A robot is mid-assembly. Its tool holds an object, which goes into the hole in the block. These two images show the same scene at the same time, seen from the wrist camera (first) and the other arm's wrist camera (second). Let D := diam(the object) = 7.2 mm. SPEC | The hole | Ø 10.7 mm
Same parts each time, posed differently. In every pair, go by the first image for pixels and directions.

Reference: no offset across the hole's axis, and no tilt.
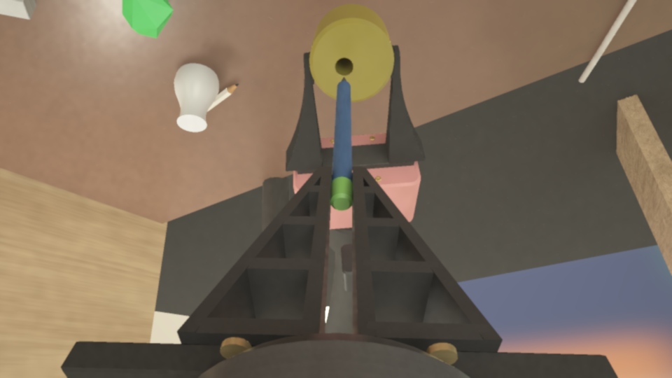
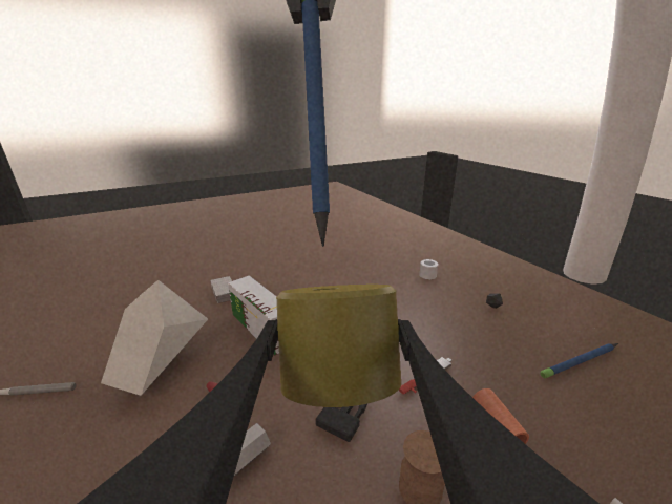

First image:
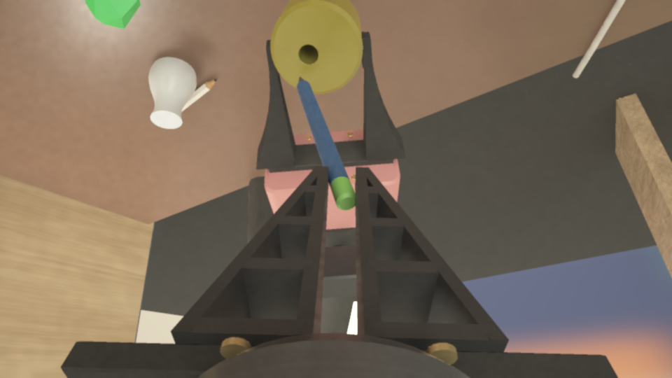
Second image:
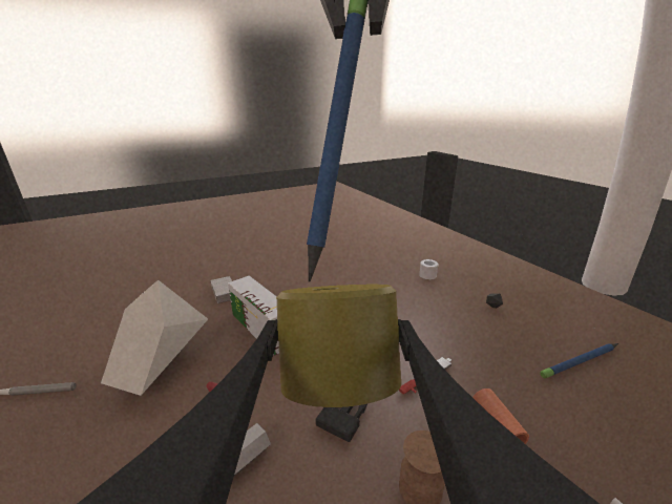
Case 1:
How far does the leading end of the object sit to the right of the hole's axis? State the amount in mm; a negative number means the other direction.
-1.4

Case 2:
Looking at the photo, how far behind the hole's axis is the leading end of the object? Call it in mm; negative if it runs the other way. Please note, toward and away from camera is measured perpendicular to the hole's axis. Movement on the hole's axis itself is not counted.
12.1
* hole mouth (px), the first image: (308, 54)

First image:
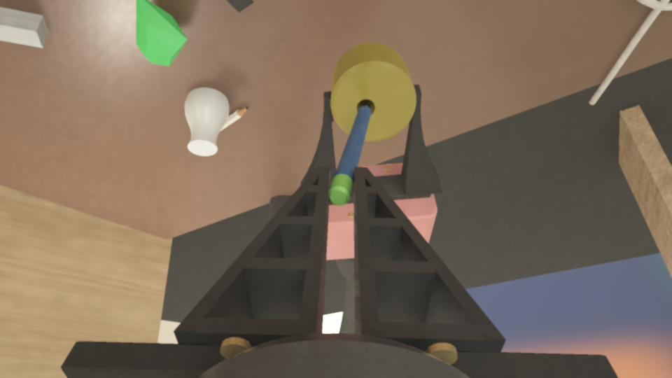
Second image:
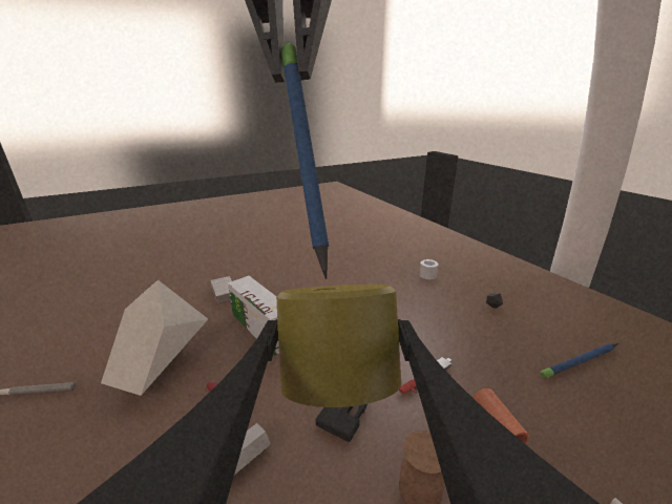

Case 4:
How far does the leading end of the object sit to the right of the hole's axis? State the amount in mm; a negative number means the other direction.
0.6

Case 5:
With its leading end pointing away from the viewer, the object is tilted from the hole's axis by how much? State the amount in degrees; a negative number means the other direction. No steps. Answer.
9

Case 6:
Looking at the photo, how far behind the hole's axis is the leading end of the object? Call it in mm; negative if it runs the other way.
-3.1
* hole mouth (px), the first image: (365, 108)
